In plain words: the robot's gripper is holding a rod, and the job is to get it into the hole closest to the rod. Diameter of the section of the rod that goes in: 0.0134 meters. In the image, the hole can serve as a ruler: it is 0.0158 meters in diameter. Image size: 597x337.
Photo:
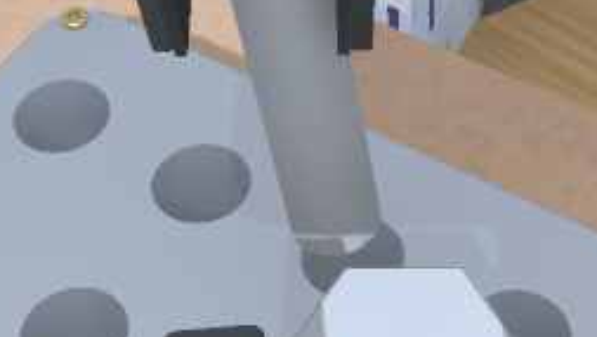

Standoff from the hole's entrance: 9.3 mm
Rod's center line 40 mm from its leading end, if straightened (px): (321, 30)
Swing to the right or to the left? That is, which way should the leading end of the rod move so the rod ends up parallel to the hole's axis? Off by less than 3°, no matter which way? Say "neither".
Left
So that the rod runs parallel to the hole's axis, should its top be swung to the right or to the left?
Right
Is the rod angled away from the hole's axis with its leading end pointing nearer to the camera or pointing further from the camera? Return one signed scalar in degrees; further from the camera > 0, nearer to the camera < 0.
-3
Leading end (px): (335, 219)
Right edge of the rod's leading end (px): (380, 213)
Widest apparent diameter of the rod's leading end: 91 px
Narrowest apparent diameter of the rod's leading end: 70 px
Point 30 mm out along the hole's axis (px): (344, 129)
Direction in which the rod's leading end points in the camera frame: [0.10, 0.67, 0.73]
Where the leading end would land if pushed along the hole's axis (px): (338, 255)
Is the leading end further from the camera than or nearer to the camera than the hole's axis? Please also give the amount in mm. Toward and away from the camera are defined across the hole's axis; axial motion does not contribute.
Further, 0.3 mm
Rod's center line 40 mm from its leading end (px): (291, 23)
